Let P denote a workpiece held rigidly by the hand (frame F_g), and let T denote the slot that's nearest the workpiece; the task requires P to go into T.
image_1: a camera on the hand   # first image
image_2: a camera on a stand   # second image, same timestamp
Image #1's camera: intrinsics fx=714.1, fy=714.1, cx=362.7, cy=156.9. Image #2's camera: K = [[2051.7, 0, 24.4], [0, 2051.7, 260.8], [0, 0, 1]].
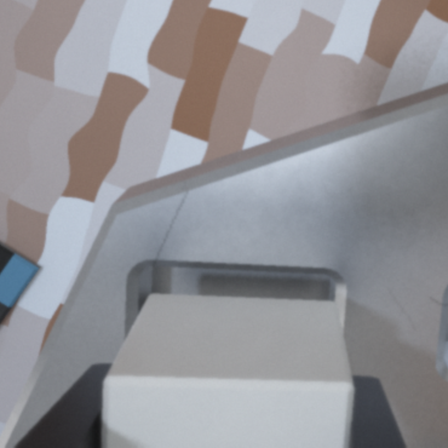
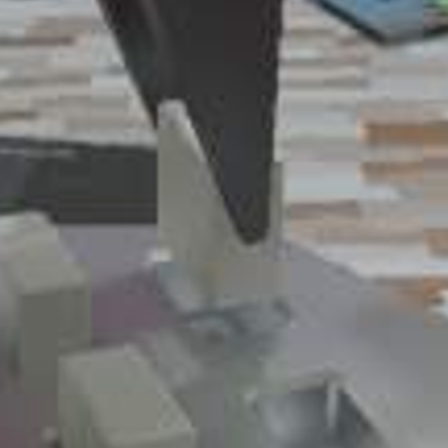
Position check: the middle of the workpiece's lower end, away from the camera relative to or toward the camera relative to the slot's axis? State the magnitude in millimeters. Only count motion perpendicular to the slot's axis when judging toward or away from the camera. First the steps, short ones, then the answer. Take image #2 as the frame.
Image #2: leading end at (217, 270), slot at (217, 287)
Image #1: leading end at (242, 336), slot at (236, 321)
Let g be the gap along the axis, d the offset away from image #2's camera, and s the offset to the right in image #2
s ≈ -0.1 mm
In image #2 it looks 4.0 mm out along the axis: 0.87 g + 0.49 d = 4.0
In image #1 it looks 1.6 mm across the axis (right is positive): -0.96 d + 0.27 s = 1.6
Solving: g = 5.6 mm, d = -1.7 mm
So: 1.7 mm toward
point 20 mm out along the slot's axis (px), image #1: (228, 367)
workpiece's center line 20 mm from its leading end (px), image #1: (235, 386)
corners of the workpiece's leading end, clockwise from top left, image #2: (161, 242), (219, 232), (275, 299), (214, 310)
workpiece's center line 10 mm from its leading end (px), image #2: (217, 230)
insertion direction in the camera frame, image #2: [0.04, 0.88, 0.47]
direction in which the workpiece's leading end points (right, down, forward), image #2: [0.03, 0.88, 0.47]
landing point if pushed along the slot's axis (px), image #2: (216, 291)
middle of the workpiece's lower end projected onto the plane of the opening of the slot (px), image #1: (243, 324)
